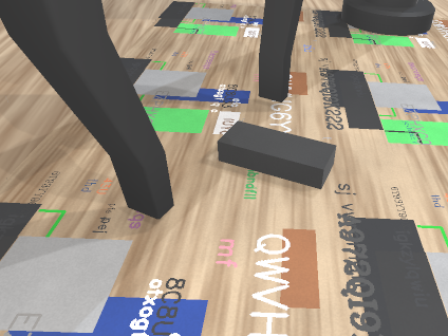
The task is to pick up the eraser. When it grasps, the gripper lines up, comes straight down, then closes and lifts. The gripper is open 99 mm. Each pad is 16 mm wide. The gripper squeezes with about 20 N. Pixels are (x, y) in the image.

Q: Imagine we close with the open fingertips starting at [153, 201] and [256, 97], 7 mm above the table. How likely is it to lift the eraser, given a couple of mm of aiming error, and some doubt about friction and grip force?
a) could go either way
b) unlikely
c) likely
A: a
